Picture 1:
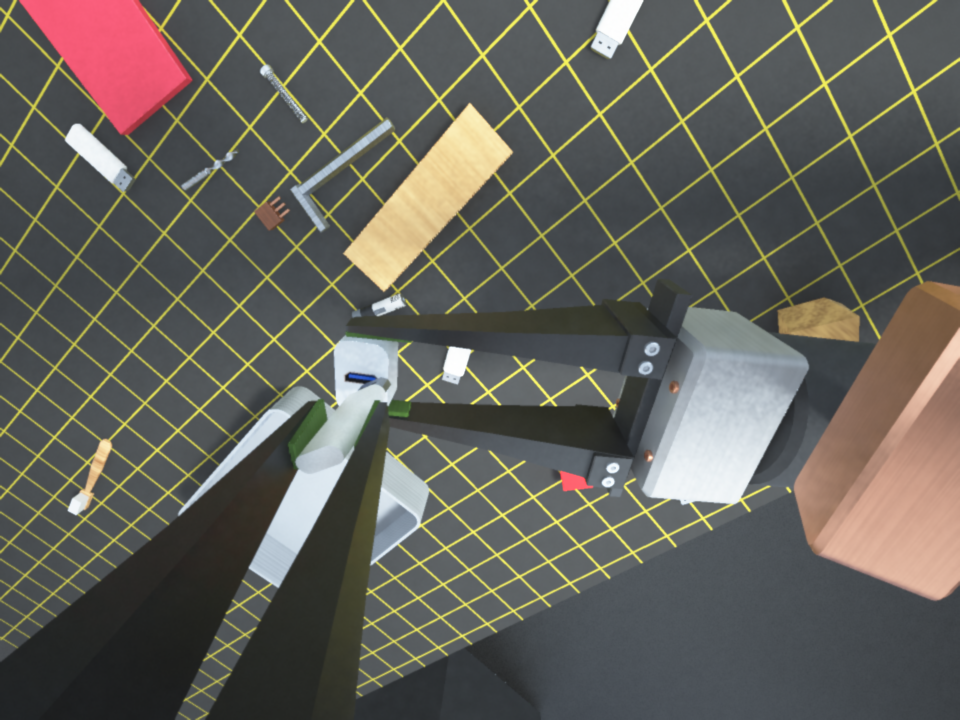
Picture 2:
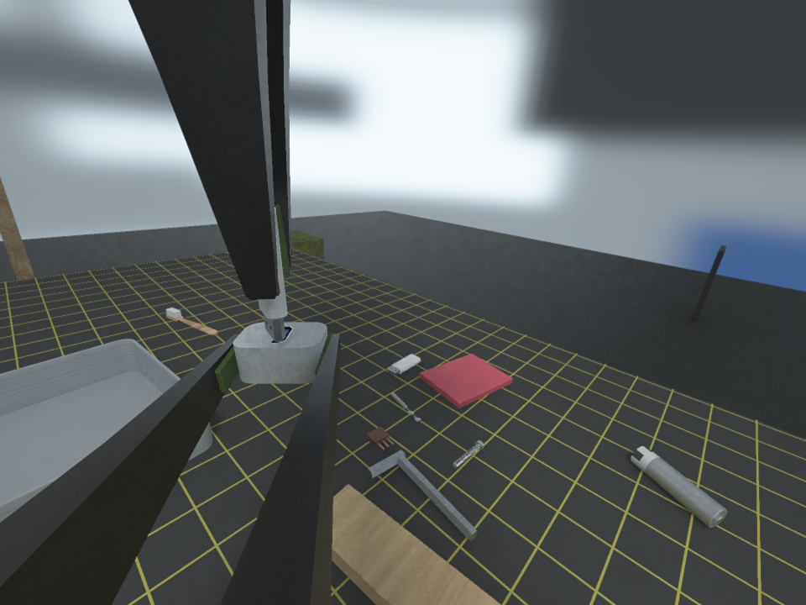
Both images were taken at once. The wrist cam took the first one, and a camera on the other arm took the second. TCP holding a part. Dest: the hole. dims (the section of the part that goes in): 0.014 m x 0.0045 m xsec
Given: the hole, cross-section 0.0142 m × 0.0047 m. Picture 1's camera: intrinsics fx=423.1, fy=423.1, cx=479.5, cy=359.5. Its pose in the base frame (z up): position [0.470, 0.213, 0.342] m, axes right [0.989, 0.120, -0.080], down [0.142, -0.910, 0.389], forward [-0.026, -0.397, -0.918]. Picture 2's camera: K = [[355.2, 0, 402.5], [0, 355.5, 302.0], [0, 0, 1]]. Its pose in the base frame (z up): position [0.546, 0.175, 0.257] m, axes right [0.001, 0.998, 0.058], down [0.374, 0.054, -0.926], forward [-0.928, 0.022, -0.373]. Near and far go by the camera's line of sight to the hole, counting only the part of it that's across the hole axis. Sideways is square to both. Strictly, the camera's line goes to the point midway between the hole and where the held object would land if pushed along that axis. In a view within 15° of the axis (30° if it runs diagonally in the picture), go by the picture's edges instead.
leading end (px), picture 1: (374, 385)
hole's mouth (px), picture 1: (361, 378)
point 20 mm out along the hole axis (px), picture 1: (344, 404)
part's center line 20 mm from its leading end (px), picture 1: (354, 412)
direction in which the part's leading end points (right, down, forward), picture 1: [0.14, -0.43, 0.89]
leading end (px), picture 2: (276, 334)
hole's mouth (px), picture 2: (283, 334)
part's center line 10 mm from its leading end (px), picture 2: (273, 309)
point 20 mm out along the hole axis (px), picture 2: (276, 287)
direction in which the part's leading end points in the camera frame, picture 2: [0.00, 0.95, 0.33]
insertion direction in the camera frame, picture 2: [0.00, 0.92, 0.38]
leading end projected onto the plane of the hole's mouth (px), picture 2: (277, 341)
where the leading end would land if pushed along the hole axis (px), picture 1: (377, 381)

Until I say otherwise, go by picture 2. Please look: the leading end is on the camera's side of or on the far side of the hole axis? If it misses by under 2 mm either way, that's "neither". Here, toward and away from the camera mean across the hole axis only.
camera's side

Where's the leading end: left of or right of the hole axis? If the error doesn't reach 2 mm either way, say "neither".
left

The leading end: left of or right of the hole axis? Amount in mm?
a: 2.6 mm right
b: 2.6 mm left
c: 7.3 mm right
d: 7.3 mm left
b

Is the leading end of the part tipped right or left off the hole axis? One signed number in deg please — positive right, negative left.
-1

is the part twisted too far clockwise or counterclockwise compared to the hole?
counterclockwise

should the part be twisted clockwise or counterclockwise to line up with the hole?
clockwise

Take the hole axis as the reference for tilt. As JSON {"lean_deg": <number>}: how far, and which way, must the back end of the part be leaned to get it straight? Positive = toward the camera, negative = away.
{"lean_deg": 3}
